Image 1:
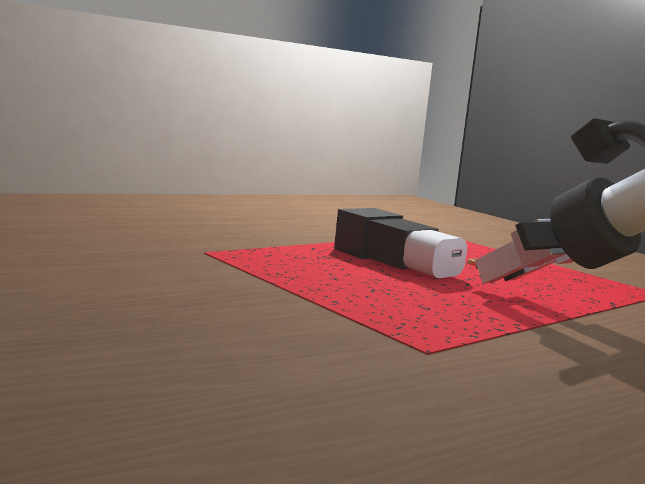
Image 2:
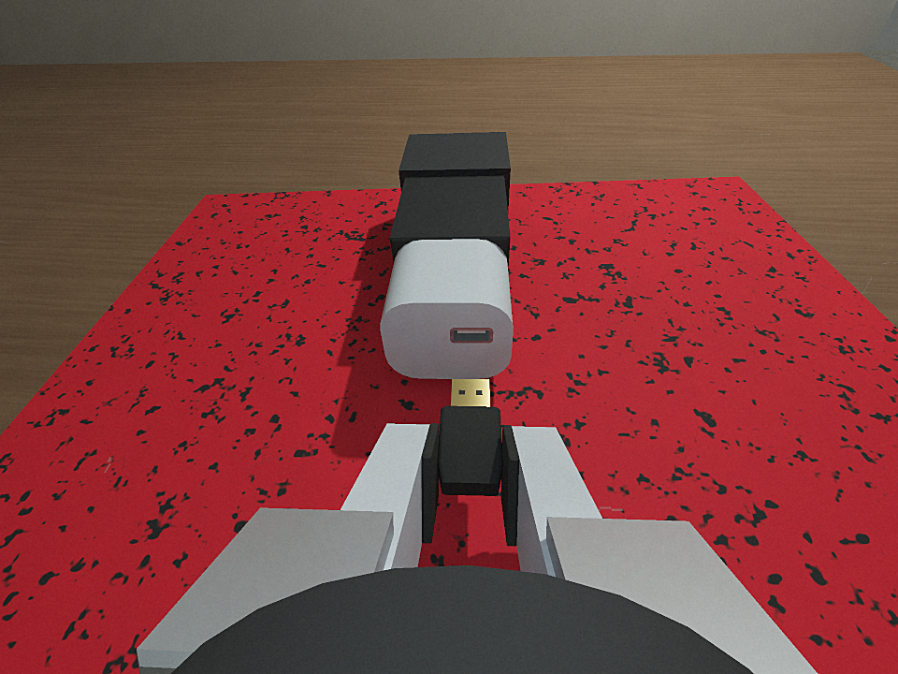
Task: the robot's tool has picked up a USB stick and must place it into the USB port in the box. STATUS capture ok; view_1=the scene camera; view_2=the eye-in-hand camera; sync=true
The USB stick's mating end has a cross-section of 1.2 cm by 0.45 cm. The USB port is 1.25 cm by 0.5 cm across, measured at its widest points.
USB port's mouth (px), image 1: (456,253)
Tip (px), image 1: (471,261)
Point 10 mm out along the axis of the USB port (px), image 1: (464,255)
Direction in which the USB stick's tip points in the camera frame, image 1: [-0.61, -0.21, 0.77]
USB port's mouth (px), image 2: (471,335)
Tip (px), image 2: (470,383)
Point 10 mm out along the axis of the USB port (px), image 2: (471,356)
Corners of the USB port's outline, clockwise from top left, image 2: (453,330), (489,330), (489,340), (453,340)
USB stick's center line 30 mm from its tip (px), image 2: (470,467)
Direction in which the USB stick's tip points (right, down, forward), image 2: [0.04, -0.68, 0.73]
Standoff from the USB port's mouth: 18.9 mm
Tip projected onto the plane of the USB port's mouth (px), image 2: (471,341)
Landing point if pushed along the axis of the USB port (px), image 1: (456,256)
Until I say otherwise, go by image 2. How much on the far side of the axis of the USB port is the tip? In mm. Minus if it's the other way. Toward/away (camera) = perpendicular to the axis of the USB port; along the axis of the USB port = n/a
3.0
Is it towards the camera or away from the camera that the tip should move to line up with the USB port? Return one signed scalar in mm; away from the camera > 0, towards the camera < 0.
-3.0
